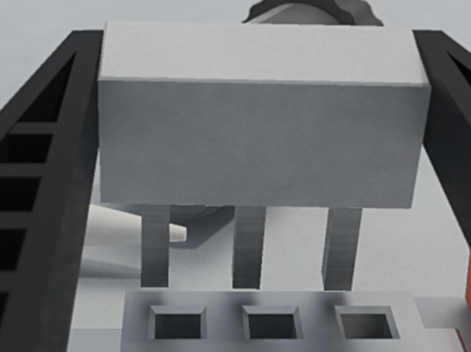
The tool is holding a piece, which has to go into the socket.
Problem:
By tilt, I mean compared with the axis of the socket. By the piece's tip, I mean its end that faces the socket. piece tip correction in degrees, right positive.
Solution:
2.2
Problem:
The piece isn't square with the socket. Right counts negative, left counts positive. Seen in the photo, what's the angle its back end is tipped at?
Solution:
-2.2°
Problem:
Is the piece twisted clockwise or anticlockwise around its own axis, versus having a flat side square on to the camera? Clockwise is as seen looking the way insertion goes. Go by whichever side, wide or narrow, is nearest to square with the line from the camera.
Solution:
Anticlockwise
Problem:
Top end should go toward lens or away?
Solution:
away
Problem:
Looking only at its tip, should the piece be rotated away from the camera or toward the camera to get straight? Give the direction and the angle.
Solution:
Toward the camera, 10.6°
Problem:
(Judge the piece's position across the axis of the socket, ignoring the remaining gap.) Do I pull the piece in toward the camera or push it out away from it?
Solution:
Pull it in toward the camera, 6 mm.
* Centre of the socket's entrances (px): (272, 321)
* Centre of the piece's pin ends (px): (245, 279)
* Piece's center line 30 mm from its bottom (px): (258, 90)
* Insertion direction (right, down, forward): [0.00, 0.94, 0.35]
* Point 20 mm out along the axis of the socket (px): (276, 181)
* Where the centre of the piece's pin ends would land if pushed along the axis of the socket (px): (245, 292)
